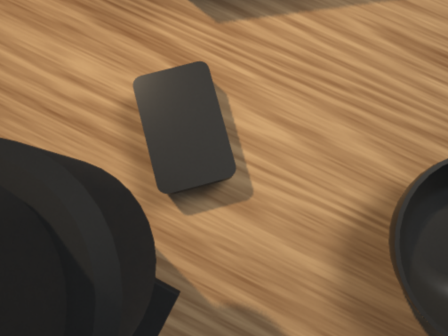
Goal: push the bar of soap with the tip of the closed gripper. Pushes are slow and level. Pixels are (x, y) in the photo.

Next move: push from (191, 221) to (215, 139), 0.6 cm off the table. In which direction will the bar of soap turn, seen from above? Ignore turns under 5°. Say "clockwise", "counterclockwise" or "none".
counterclockwise
